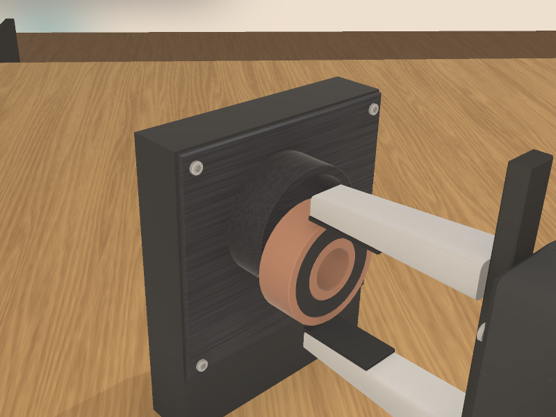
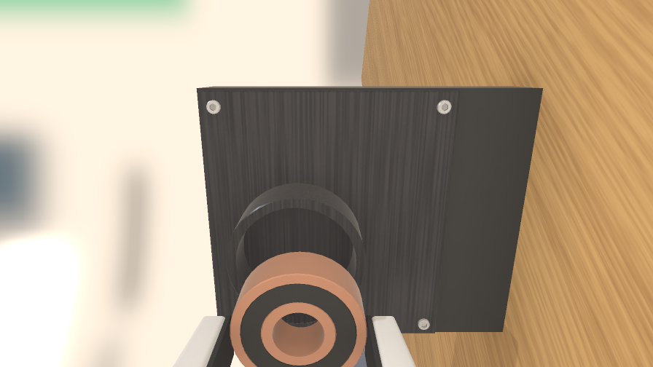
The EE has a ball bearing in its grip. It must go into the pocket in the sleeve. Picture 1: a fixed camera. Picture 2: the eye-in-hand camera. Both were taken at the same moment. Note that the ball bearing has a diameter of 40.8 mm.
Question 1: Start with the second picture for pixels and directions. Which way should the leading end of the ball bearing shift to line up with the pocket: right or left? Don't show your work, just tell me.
left
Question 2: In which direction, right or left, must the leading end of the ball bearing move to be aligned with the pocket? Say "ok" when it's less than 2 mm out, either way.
left
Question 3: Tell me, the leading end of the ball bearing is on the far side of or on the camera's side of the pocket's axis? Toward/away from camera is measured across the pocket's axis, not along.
far side
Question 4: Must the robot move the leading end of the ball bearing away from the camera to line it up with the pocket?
no
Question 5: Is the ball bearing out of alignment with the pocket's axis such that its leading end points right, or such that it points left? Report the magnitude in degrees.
0°
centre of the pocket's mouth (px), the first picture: [310, 229]
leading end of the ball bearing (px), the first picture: [303, 253]
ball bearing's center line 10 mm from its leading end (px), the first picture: [324, 265]
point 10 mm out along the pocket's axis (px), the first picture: [330, 240]
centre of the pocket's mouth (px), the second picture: [296, 264]
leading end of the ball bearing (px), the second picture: [300, 307]
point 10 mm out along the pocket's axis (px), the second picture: [294, 279]
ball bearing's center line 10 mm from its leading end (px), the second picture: [299, 327]
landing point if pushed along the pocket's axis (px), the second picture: [301, 293]
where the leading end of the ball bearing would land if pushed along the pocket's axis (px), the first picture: [286, 244]
